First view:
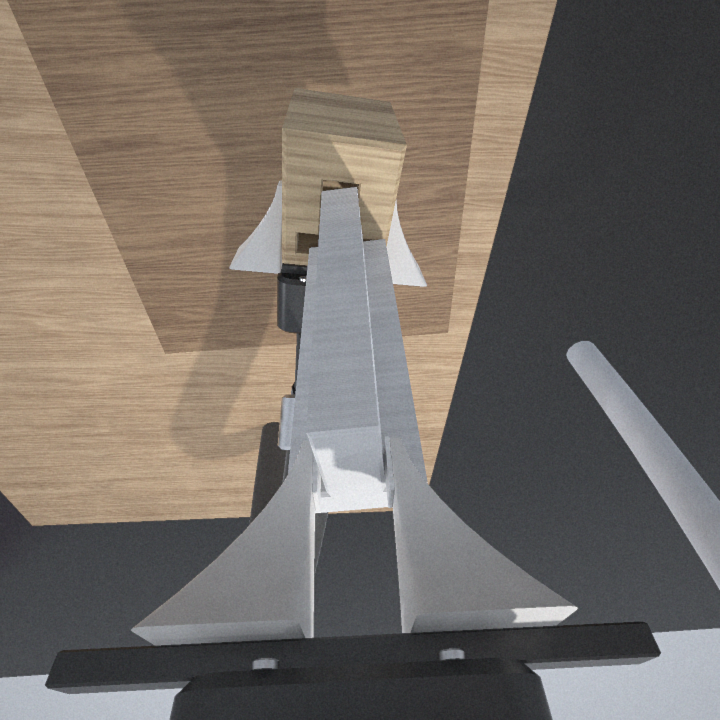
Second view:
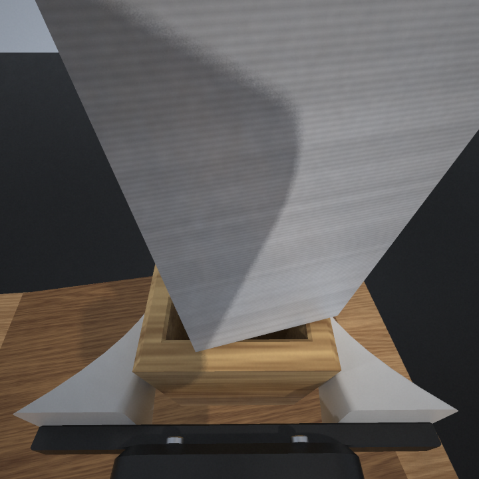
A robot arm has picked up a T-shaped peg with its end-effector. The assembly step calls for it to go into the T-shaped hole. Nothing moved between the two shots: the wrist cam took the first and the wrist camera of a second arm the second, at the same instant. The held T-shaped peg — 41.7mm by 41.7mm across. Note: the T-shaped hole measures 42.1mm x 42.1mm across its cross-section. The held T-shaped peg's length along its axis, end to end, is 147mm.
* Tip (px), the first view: (344, 227)
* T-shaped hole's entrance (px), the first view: (337, 222)
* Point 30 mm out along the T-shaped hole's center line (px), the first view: (337, 251)
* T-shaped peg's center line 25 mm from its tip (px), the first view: (345, 251)
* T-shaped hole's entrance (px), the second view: (236, 275)
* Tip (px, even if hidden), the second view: (249, 272)
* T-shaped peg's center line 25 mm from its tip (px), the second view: (252, 222)
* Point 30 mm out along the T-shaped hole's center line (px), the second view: (236, 215)
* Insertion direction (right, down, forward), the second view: [-0.01, 0.61, 0.80]
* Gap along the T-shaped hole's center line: 3.1 mm
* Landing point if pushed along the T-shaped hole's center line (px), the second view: (249, 277)
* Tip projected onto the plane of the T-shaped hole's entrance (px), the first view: (344, 224)

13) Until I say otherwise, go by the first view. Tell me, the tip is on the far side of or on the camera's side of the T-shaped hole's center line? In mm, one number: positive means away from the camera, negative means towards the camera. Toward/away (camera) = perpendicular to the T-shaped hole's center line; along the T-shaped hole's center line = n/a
+1.3

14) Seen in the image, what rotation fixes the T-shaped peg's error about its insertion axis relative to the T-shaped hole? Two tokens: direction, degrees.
clockwise 14

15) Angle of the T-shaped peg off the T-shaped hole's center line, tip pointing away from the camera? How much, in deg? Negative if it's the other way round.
0
